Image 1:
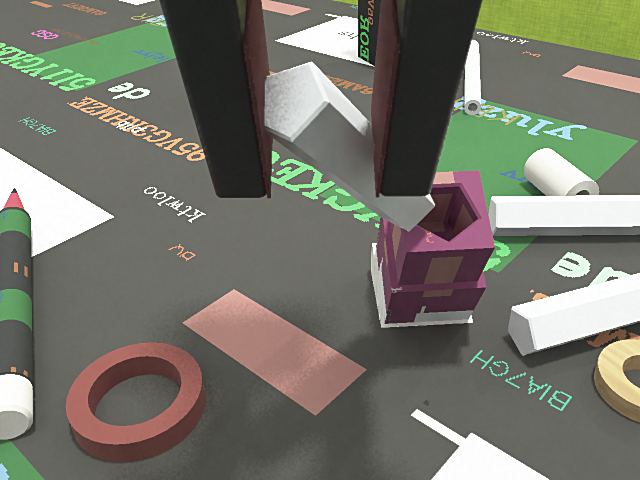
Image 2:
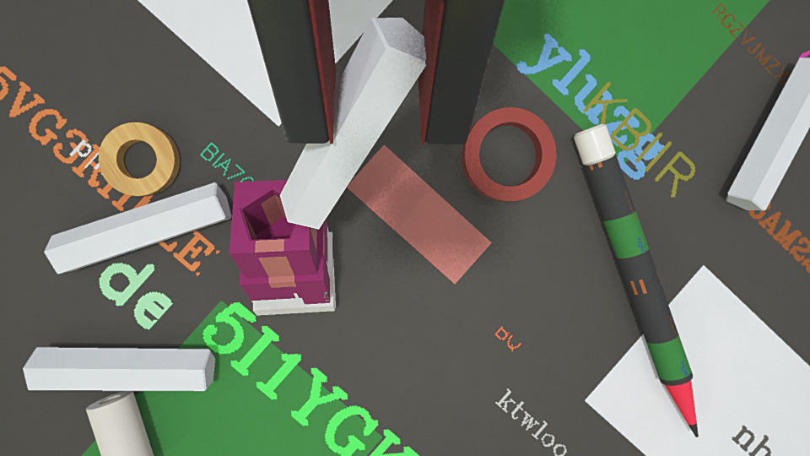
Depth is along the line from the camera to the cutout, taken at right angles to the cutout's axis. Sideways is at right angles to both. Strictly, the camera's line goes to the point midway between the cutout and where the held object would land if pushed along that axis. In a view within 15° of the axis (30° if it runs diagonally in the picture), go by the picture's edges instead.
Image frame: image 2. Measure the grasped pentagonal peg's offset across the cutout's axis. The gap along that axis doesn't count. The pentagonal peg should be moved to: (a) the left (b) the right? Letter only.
a
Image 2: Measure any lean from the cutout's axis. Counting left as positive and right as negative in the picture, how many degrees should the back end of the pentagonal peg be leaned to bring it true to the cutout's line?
28°
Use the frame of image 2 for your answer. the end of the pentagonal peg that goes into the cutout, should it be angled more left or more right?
right
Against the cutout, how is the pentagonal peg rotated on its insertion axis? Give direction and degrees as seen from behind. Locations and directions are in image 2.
Clockwise 3°
